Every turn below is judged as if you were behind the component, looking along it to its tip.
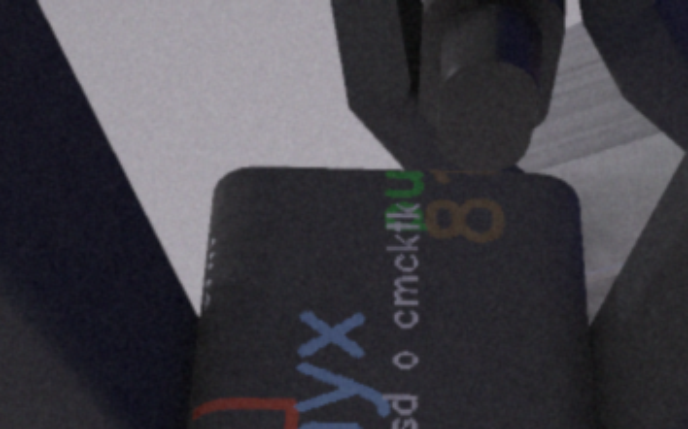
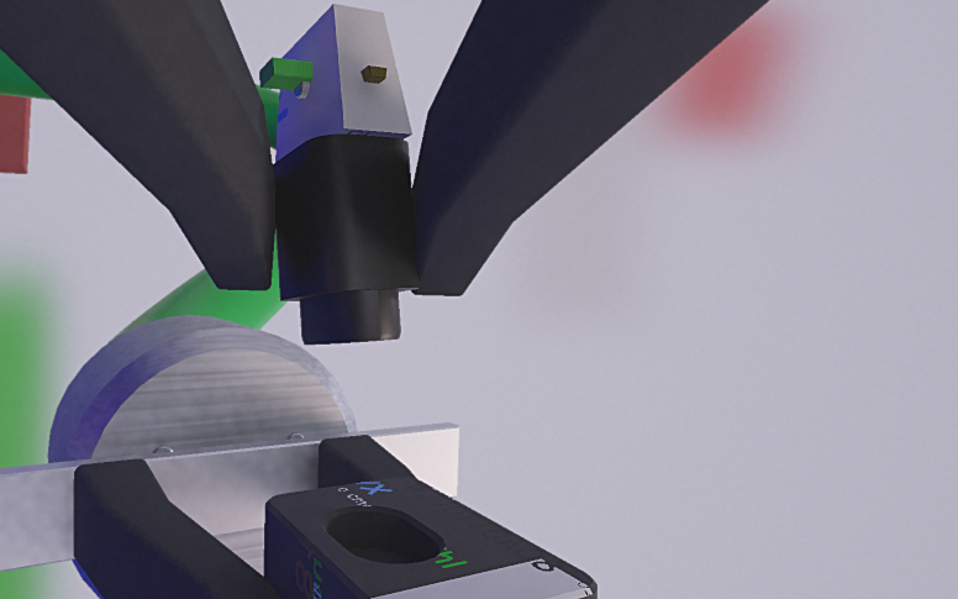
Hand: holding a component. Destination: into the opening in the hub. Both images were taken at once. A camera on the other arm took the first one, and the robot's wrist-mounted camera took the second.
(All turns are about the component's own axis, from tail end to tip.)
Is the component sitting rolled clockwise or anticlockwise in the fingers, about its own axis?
anticlockwise
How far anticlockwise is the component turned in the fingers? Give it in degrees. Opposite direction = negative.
26
